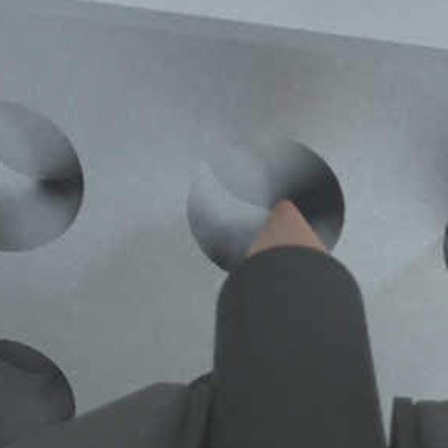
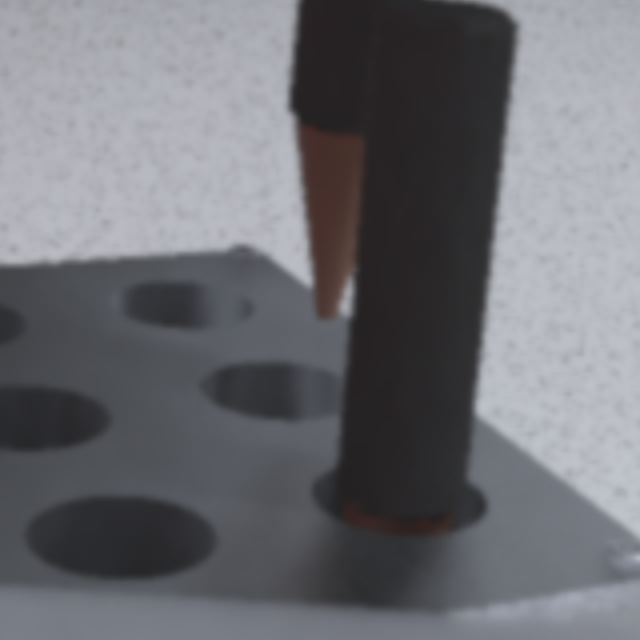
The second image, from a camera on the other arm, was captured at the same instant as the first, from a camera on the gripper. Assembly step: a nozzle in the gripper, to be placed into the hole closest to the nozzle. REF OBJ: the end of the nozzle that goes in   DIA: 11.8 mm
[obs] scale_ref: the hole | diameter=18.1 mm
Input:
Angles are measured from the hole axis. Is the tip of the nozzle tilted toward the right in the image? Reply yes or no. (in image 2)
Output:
no
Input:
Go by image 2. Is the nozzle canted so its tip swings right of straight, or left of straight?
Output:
Left
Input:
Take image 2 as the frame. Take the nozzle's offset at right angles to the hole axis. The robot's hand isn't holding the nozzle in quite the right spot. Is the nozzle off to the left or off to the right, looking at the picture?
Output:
It's off to the right.
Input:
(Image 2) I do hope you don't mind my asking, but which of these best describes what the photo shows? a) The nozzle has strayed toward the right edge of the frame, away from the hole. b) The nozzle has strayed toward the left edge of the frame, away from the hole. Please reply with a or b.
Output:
a
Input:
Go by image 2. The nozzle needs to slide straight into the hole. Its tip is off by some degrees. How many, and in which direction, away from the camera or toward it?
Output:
2.3 degrees, away from the camera.
